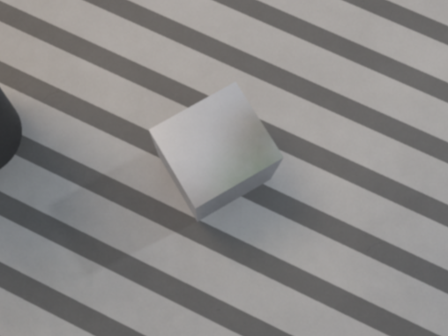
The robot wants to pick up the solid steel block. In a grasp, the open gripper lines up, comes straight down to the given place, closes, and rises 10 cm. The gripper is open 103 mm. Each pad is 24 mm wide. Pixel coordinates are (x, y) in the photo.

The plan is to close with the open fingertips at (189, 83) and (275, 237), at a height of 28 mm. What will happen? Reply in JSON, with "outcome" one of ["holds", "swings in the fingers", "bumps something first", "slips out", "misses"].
{"outcome": "holds"}
